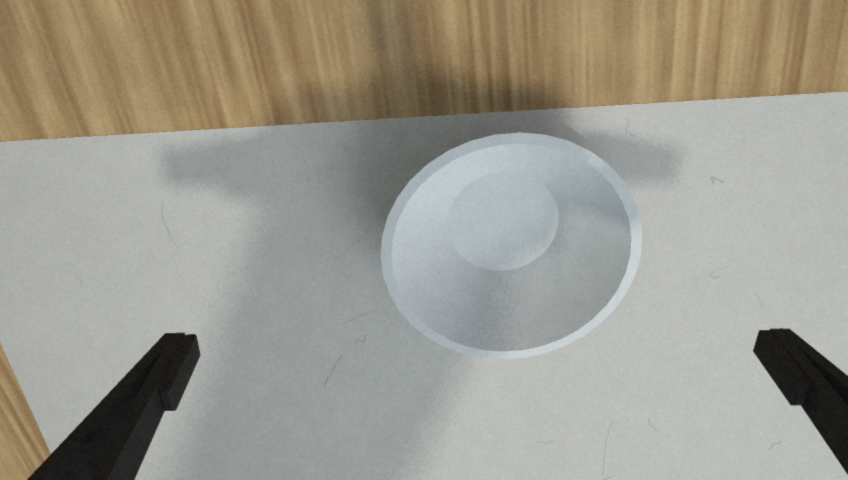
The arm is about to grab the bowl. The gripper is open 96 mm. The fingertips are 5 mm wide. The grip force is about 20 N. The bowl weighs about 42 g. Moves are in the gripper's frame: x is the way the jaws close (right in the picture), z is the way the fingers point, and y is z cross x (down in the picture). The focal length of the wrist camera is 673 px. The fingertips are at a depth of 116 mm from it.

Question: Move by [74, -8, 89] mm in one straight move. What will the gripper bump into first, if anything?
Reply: Nothing

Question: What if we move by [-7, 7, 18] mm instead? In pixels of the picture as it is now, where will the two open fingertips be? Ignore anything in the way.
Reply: [193, 315] and [669, 311]

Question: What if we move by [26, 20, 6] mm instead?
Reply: [356, 408] and [846, 404]

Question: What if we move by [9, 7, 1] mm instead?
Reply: [256, 373] and [792, 369]

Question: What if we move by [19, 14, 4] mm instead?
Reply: [317, 390] and [826, 386]

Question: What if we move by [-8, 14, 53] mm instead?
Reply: [237, 257] and [618, 255]
